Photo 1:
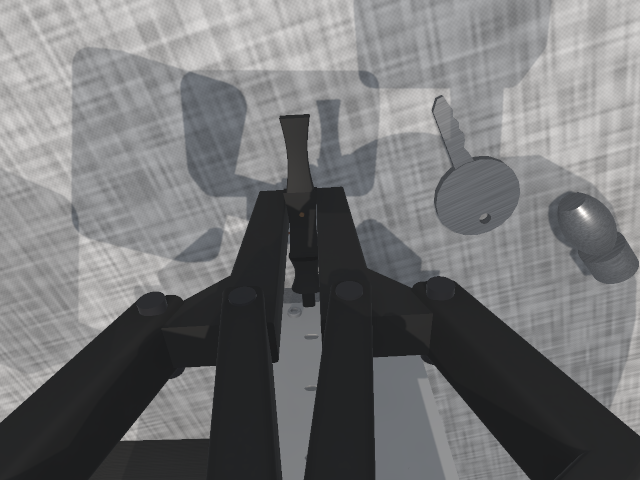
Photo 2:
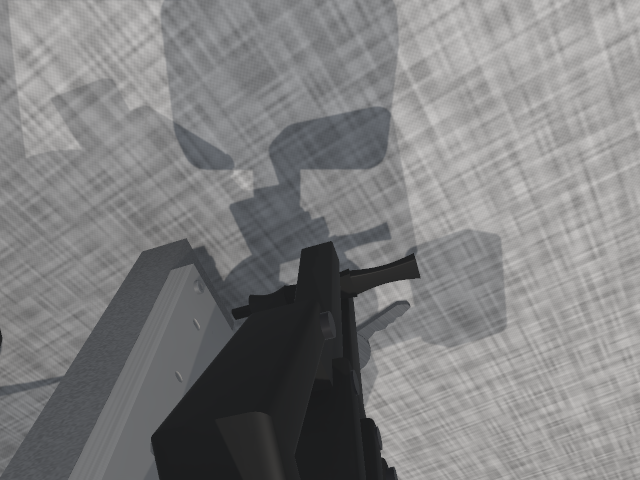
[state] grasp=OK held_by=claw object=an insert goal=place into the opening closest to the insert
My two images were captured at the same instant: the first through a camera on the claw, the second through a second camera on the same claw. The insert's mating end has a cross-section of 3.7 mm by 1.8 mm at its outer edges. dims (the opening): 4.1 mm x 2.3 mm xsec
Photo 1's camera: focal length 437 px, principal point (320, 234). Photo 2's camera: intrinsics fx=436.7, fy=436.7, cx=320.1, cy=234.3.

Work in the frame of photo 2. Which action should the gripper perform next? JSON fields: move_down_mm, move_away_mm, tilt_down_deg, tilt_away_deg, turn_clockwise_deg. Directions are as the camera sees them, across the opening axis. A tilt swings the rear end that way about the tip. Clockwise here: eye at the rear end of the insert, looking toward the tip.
{"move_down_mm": 0.0, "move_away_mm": -0.1, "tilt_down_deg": 0, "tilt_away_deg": 0, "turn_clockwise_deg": 0}
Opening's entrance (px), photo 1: (311, 336)
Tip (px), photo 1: (309, 305)
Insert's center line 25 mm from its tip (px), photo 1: (303, 228)
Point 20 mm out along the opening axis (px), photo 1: (307, 282)
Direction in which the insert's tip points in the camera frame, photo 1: [0.05, 0.87, 0.49]
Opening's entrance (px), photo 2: (196, 324)
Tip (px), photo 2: (233, 314)
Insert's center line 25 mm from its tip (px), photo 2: (315, 292)
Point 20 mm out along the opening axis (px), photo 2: (259, 307)
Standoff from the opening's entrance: 11.8 mm
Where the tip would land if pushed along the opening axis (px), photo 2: (196, 324)
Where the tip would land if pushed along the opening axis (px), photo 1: (311, 336)
